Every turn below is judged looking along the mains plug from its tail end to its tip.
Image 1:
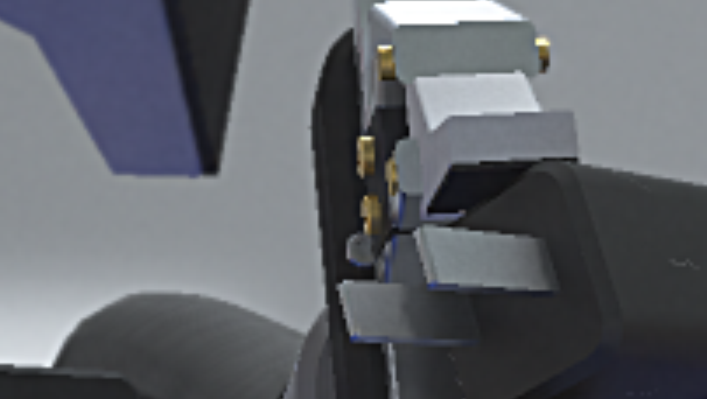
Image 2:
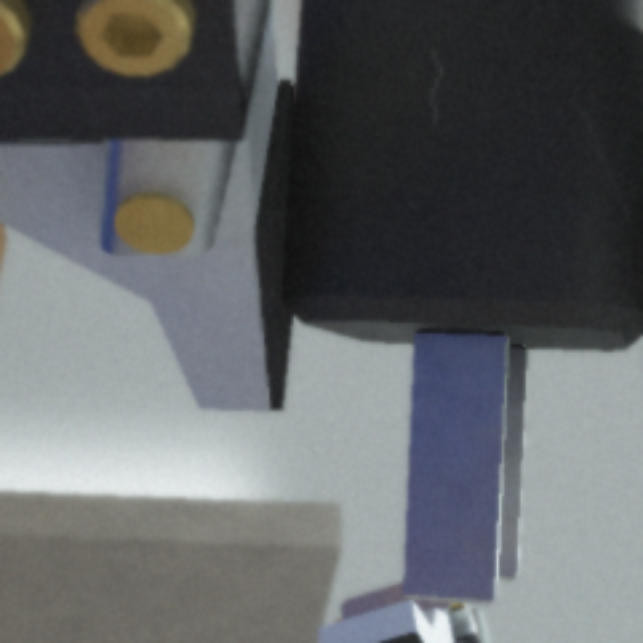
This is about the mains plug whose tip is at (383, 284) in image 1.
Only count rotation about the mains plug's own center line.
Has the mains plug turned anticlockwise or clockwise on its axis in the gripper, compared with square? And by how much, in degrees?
clockwise, 13°
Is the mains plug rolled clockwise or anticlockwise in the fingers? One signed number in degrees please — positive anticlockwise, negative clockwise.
-13
